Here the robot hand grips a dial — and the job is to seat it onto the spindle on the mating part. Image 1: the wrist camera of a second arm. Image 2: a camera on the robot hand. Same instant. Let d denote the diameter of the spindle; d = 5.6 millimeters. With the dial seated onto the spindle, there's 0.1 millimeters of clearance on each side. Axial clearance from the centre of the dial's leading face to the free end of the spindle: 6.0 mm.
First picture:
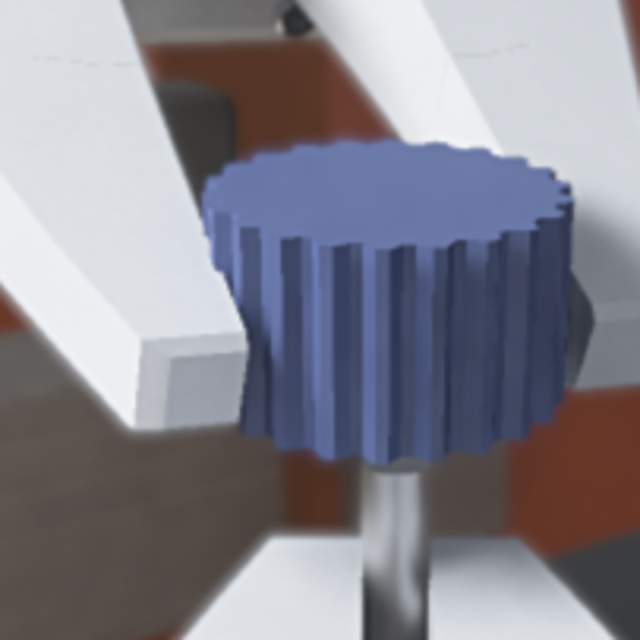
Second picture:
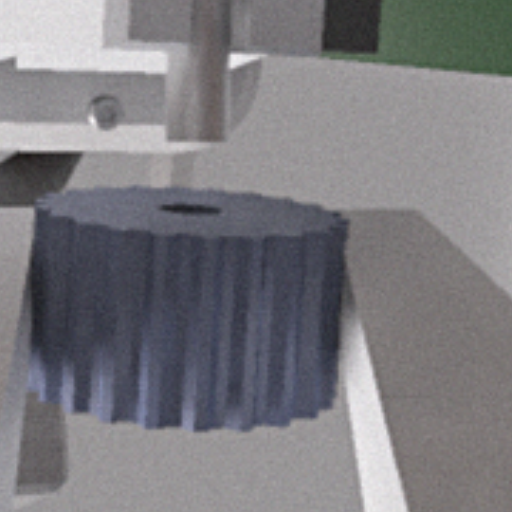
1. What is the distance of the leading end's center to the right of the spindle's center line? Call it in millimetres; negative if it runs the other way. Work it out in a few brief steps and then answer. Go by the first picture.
Leading end at (386, 388), spindle at (396, 463)
Gap along the axis ≈ 6.0 mm
Pushed straight on, it lands at (386, 460)
Its miss has a component of 9.9 px to the left
Scale that way ≈ 12.54 px/mm
Offset = 9.9 / 12.54 = 0.8 mm
Answer: -0.8

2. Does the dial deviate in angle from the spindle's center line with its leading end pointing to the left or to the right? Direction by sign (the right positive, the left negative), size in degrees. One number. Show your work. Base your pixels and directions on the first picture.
Leading end at (386, 388)
10 mm back along its center line: (387, 267)
If it were straight, that would be at (387, 263)
The difference has a component of 0.6 px to the right
At about 13.01 px/mm, that's 0.6 / 13.01 = 0.0 mm
Its tail end leans asin(0.0 / 10) = 0° that way
Answer: 0

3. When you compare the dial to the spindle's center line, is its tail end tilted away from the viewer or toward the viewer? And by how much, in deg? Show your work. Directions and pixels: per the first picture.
If it were straight, the dial would be seen about 74° from end-on
It's seen about 67° from end-on
Its tail end leans 74 - 67 = 7° toward the viewer, so its leading end points away from the viewer
Answer: Toward, 7 degrees
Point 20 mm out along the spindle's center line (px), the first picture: (397, 213)
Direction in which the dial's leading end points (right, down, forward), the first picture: [0.00, 0.90, 0.44]
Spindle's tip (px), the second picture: (197, 141)
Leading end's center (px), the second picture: (191, 209)
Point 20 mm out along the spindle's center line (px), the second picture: (193, 365)
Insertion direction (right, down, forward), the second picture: [0.01, -1.00, -0.02]
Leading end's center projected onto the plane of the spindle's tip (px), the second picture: (192, 141)
